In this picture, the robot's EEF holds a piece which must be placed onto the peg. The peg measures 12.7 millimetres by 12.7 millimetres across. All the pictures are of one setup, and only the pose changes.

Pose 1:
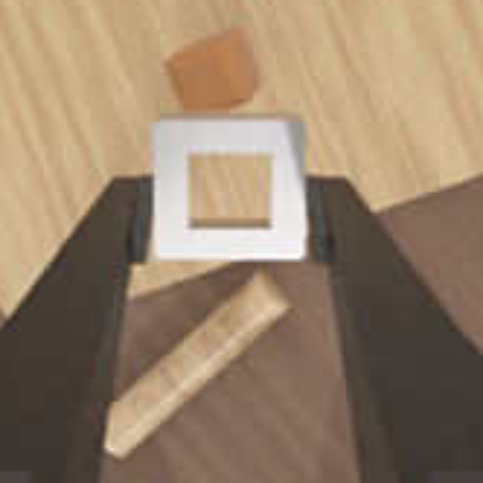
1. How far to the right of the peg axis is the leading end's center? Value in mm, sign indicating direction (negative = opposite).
6
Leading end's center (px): (229, 180)
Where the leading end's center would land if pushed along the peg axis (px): (238, 158)
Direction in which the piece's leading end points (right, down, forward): [0.00, -0.32, 0.95]

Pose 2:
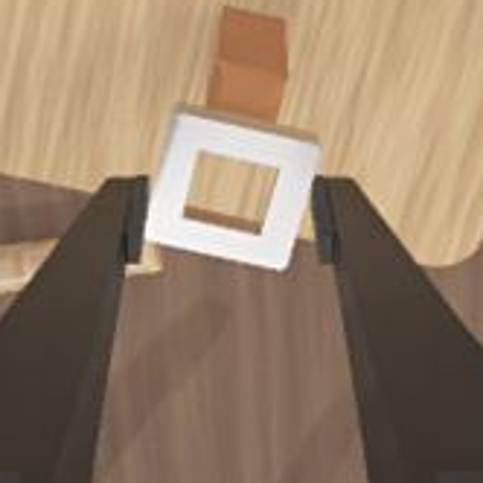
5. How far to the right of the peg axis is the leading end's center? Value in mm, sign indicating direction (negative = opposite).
-2
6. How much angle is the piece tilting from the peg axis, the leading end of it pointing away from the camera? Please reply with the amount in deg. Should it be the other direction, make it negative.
-4.2
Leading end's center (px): (231, 179)
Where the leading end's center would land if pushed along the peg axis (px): (232, 155)
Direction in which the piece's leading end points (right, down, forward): [0.06, -0.44, 0.89]

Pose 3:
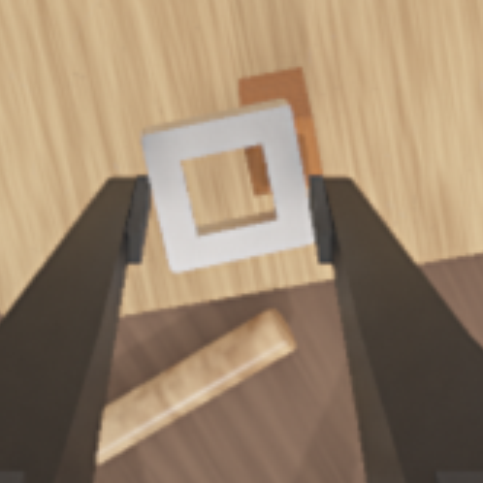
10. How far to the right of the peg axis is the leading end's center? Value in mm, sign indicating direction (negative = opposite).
-10
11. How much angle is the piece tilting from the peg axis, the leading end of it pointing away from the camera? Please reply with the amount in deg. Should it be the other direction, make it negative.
0.6
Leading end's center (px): (227, 180)
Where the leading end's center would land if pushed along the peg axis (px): (228, 167)
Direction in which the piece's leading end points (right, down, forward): [-0.07, -0.28, 0.96]

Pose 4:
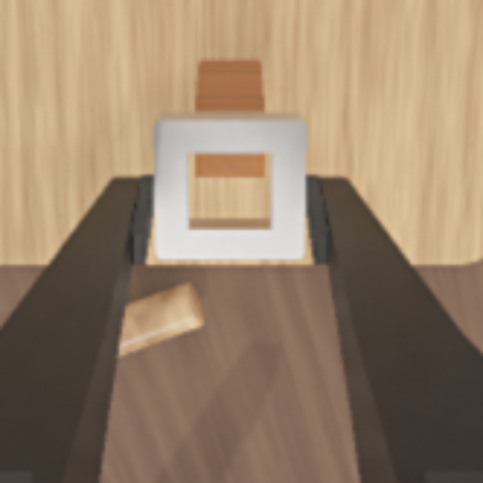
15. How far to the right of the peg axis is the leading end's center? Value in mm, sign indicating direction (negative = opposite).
0
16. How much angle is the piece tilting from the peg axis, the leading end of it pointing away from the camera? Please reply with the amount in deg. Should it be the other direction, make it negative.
0.0
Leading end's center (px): (229, 180)
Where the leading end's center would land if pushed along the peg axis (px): (229, 148)
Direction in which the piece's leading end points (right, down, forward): [0.00, -0.32, 0.95]
